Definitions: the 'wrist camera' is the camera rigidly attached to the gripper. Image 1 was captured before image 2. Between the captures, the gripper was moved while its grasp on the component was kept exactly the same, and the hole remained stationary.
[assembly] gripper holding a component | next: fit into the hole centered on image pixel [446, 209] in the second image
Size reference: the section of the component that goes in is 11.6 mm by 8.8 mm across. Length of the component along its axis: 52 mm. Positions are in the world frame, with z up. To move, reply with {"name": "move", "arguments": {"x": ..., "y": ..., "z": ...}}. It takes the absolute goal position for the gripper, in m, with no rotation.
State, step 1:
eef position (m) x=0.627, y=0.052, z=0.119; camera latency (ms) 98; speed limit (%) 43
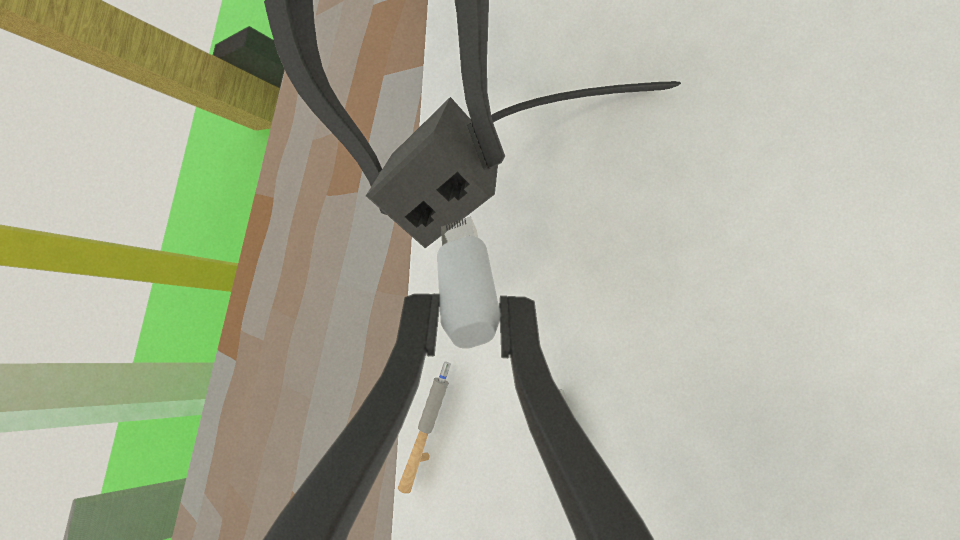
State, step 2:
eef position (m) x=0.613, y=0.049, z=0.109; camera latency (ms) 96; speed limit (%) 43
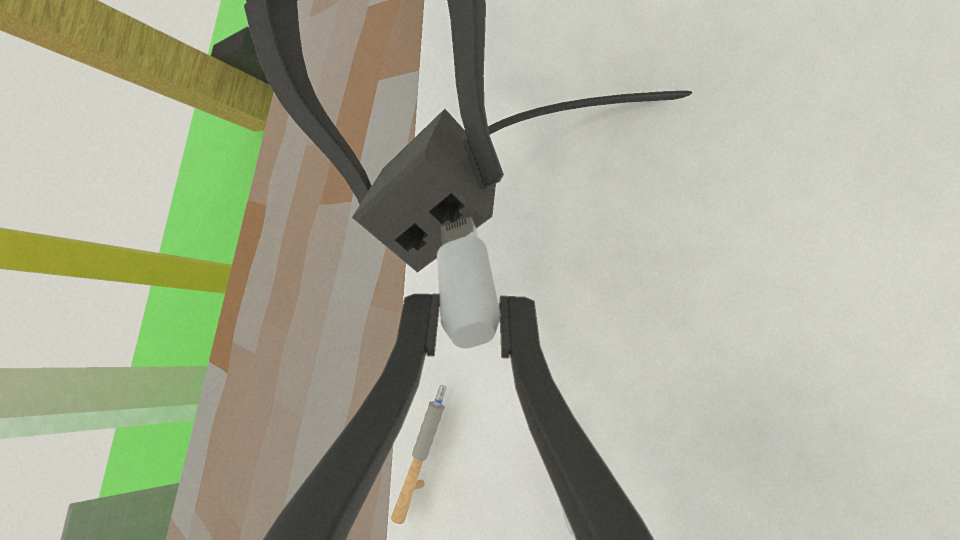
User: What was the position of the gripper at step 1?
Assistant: x=0.627, y=0.052, z=0.119

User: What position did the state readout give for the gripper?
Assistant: x=0.613, y=0.049, z=0.109

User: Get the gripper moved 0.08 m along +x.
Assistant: {"name": "move", "arguments": {"x": 0.693, "y": 0.049, "z": 0.109}}
